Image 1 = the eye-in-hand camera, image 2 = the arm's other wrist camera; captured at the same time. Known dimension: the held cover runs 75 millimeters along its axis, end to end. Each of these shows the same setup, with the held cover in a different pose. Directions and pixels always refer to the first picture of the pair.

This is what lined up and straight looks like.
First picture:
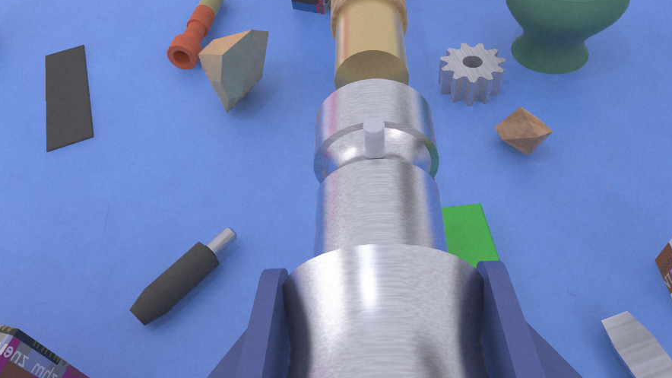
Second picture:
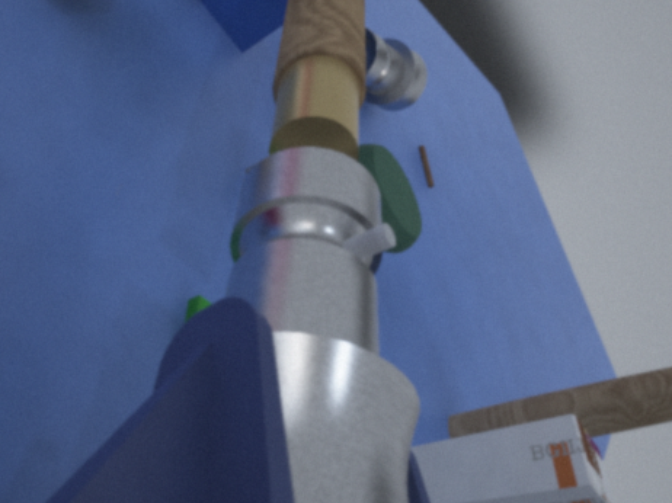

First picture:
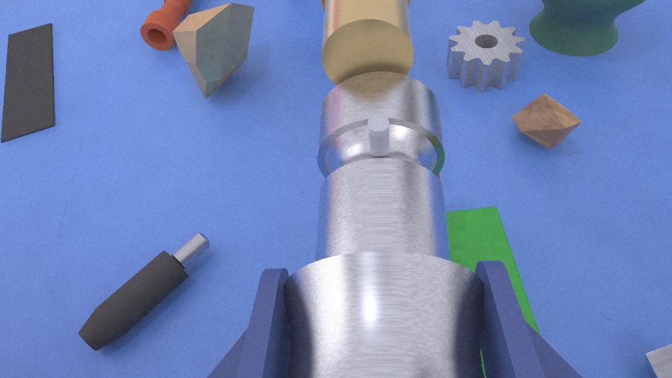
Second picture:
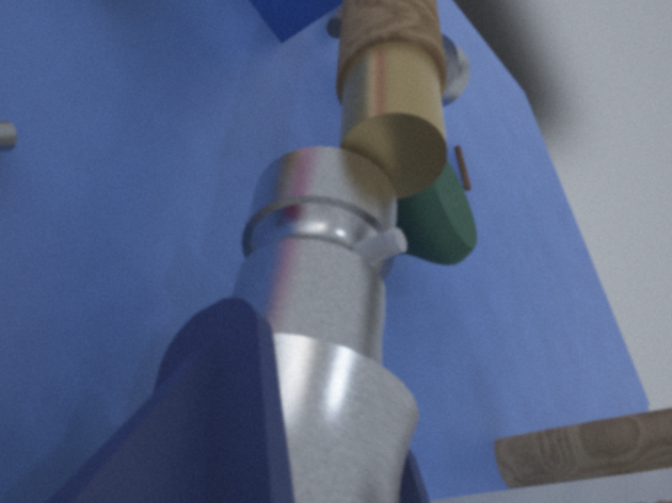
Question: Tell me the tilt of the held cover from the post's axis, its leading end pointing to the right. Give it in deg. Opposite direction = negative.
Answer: +1
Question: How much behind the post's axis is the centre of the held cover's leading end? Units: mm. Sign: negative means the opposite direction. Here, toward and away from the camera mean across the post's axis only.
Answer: +17
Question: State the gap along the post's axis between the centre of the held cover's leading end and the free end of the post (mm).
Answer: 1

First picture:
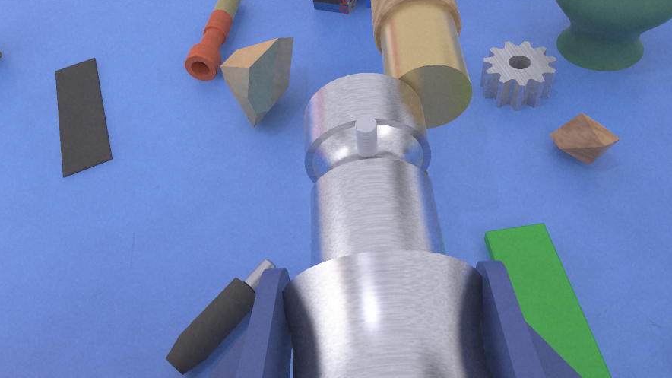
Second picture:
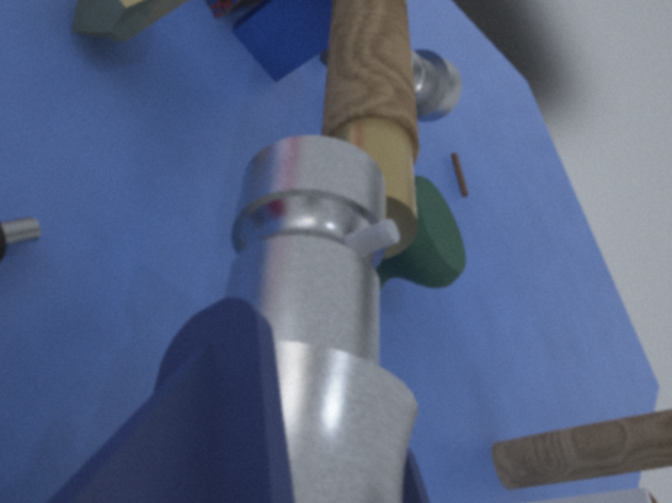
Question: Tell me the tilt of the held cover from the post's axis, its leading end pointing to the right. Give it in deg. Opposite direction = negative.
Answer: -2
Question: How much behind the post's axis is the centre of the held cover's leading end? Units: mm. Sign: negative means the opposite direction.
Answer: +2
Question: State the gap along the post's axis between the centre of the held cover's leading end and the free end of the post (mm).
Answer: 1

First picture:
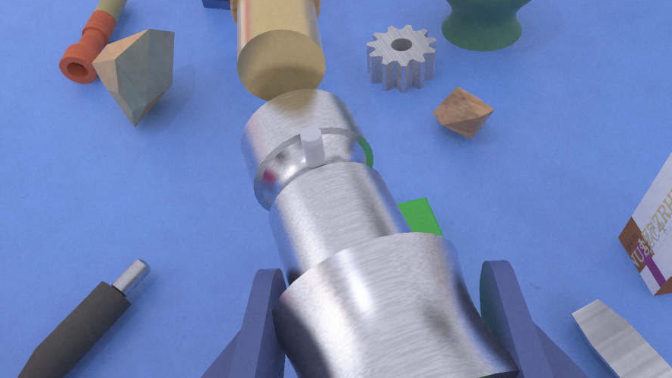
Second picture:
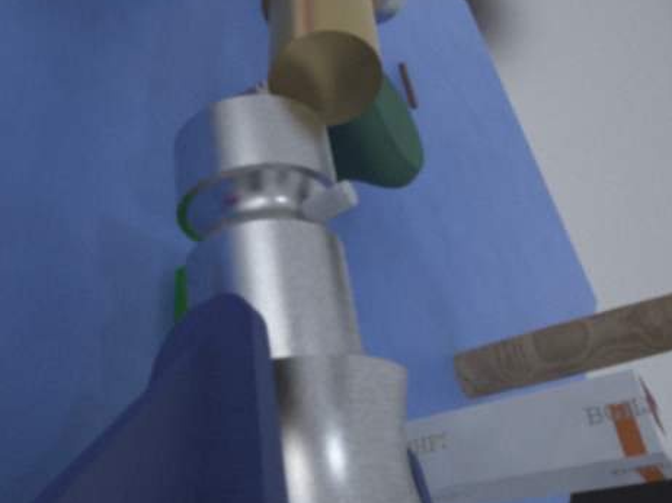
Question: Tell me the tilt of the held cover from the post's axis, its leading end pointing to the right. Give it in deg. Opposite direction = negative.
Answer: -12
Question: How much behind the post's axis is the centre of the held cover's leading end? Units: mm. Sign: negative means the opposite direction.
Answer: +18
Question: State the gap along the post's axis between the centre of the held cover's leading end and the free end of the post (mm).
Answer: 5

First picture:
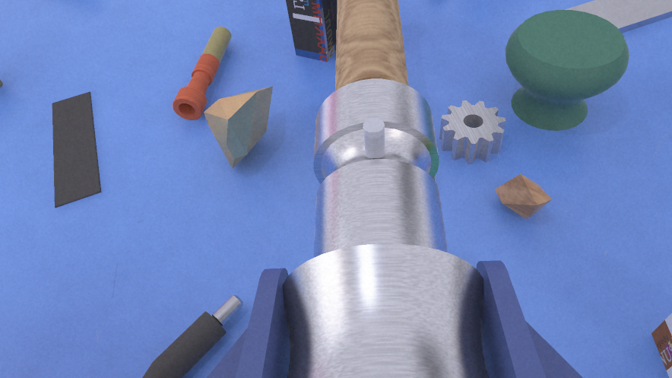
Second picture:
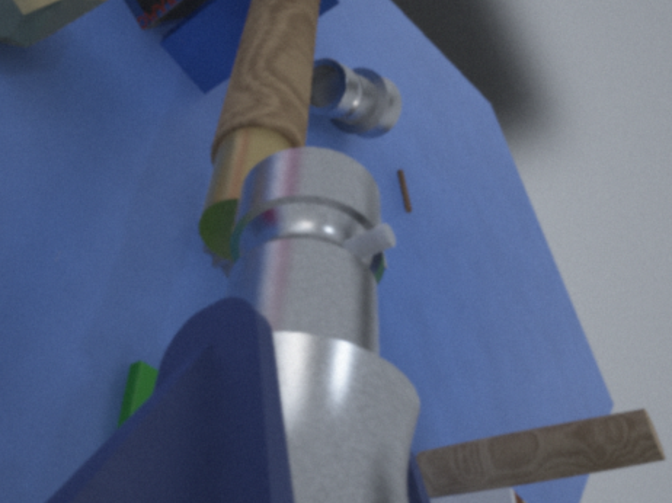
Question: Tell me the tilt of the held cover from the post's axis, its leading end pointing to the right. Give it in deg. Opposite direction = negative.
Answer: 0
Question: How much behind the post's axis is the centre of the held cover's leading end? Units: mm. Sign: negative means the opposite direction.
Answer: -18
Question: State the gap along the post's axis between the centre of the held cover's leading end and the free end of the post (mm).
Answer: 1
